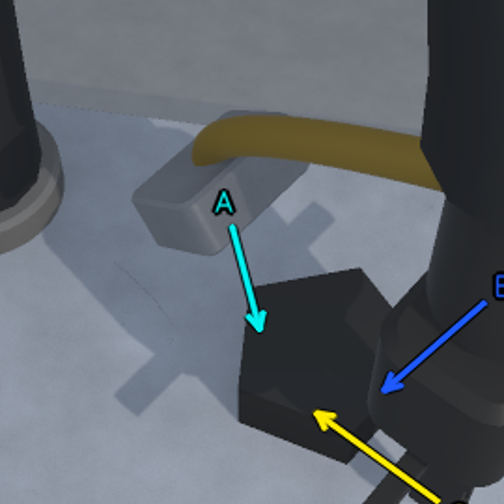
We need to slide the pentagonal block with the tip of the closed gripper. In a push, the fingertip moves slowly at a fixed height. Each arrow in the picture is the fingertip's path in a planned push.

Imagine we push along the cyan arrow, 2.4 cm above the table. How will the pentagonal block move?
It slides, and turns counterclockwise by about 25° (seen from above).
